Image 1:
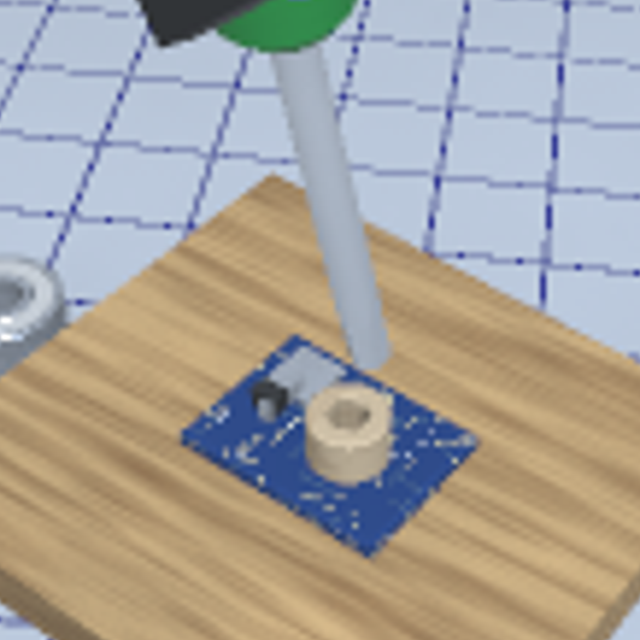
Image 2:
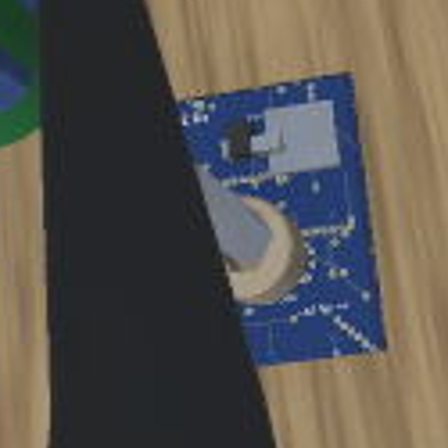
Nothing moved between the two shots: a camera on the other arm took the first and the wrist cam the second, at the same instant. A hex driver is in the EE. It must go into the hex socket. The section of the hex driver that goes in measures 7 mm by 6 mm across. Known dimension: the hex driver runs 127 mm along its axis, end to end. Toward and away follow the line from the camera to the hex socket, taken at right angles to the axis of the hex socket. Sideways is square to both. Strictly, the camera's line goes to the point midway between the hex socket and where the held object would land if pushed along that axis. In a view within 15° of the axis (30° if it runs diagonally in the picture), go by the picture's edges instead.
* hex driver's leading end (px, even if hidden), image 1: [370, 356]
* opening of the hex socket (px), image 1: [348, 413]
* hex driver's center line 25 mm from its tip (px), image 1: [342, 241]
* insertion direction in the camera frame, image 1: [-0.08, 0.73, 0.68]
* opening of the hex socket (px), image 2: [242, 245]
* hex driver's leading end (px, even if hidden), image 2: [251, 238]
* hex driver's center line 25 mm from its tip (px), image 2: [173, 183]
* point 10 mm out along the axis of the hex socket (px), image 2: [223, 234]
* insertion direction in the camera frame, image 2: [0.26, 0.36, 0.89]
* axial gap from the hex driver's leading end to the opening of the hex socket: 1.08 cm
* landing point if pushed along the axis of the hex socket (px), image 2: [271, 250]
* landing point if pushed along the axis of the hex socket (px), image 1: [370, 402]
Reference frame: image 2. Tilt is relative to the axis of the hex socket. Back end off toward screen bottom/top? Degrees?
Toward screen top, 2°
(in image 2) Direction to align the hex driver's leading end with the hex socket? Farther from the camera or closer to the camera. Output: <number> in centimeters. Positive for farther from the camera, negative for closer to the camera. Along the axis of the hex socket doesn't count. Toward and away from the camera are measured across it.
0.40
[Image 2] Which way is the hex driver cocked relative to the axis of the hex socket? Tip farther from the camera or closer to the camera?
closer
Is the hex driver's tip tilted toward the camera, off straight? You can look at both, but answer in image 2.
Yes.
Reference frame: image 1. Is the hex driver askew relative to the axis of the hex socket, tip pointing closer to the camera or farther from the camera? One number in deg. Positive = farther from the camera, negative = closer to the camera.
0
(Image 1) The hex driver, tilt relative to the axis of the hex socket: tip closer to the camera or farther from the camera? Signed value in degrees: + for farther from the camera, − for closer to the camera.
0
